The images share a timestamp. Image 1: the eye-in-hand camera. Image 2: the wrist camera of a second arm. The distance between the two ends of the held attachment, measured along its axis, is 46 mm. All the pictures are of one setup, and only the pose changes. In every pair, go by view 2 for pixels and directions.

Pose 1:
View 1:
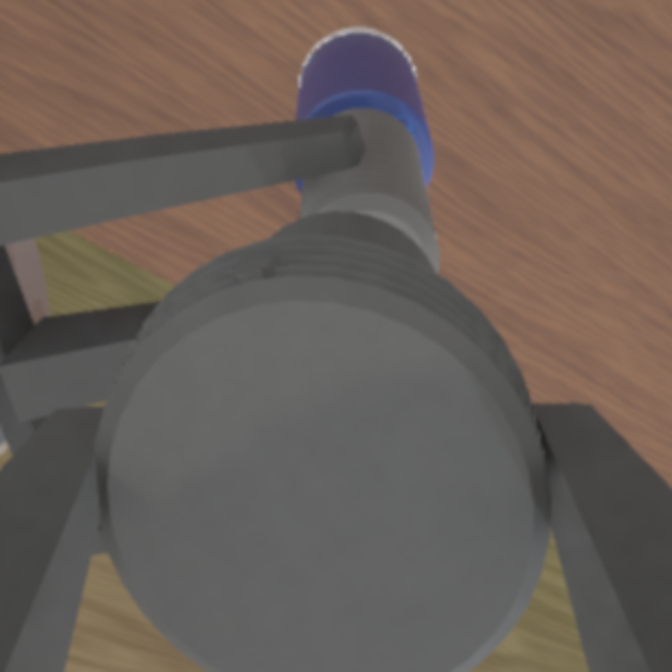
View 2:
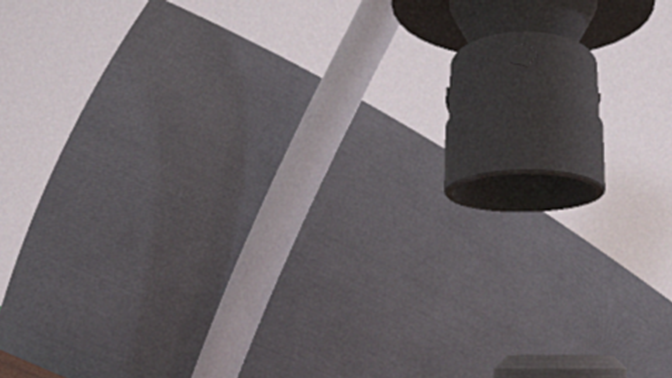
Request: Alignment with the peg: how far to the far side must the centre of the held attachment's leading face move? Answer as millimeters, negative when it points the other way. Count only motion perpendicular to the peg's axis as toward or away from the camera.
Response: +2.6

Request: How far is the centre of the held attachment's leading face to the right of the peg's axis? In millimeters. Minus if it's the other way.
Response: -5.4

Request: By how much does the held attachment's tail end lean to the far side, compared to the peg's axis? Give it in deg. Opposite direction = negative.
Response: -2

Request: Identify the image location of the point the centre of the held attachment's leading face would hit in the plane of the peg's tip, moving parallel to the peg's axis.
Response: [524, 355]

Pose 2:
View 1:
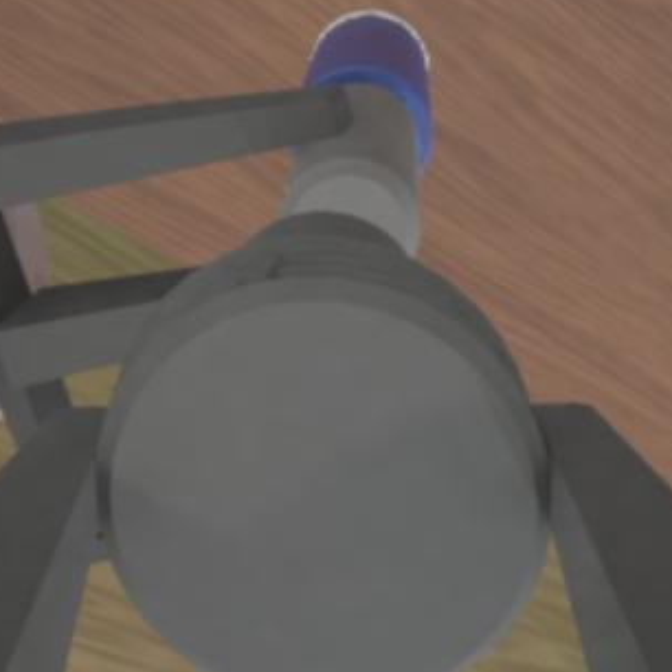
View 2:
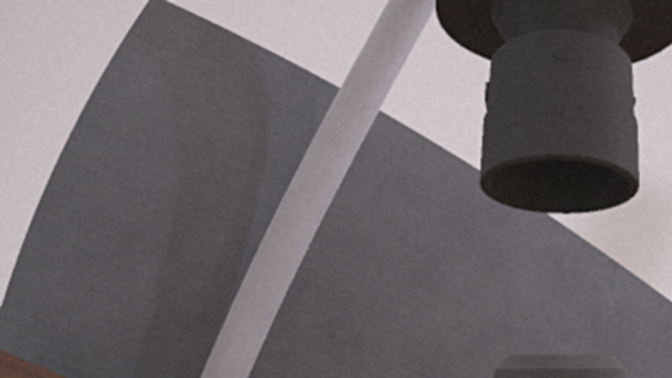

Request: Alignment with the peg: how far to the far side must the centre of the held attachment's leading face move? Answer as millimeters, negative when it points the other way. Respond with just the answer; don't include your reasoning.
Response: +2.1

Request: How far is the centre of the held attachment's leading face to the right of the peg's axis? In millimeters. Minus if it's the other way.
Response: 0.0

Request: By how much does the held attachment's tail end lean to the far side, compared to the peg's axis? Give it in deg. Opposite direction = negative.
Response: +4

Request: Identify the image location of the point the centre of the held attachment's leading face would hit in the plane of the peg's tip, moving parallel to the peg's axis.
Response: [559, 355]

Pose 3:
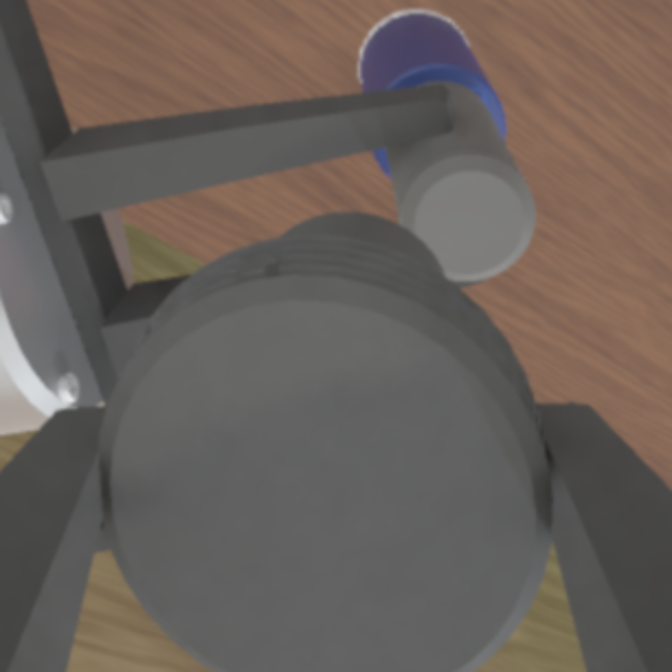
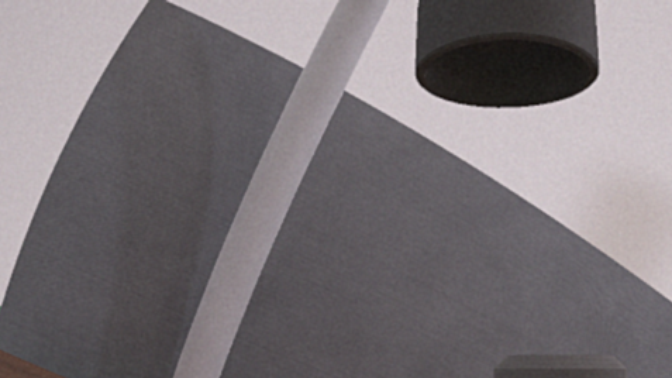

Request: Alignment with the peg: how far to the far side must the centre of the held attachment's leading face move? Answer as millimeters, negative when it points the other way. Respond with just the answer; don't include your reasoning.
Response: +17.7

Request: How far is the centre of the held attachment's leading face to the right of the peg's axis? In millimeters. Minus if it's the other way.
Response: -7.6

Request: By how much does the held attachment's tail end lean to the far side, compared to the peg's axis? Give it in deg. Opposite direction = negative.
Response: -4

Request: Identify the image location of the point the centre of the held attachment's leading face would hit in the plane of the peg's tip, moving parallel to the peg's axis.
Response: [505, 352]

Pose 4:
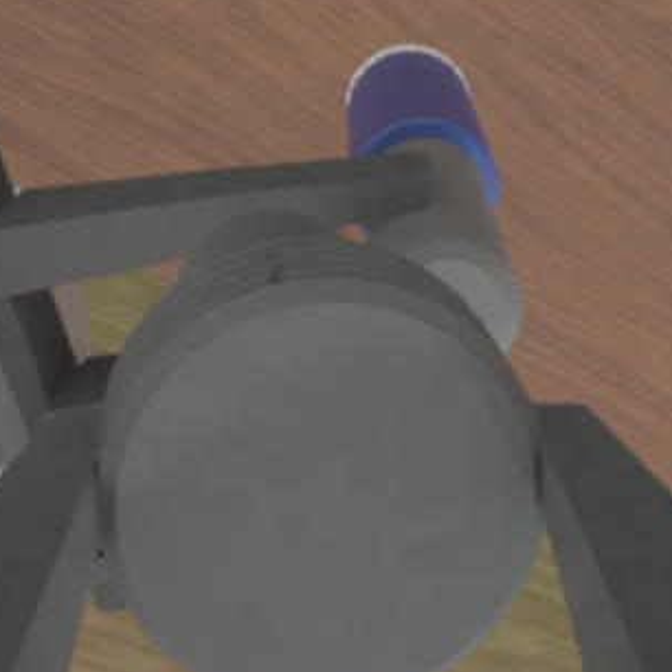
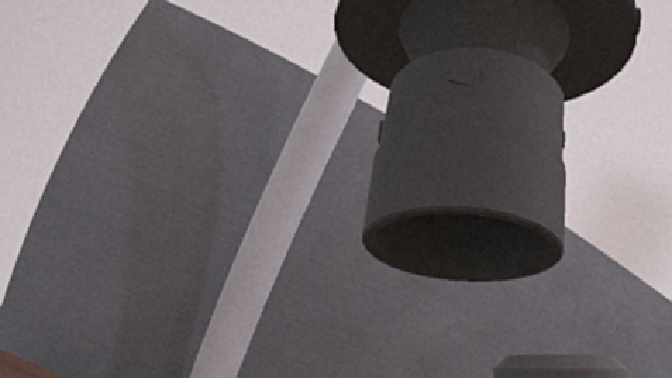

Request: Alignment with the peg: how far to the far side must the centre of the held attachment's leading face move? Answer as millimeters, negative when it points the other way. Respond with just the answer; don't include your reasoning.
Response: +19.4

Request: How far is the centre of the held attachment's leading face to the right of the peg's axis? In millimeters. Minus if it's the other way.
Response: -13.3

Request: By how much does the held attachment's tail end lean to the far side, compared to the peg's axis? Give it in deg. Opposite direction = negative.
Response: +9

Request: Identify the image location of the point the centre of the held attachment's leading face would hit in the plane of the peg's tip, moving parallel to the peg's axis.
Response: [461, 351]
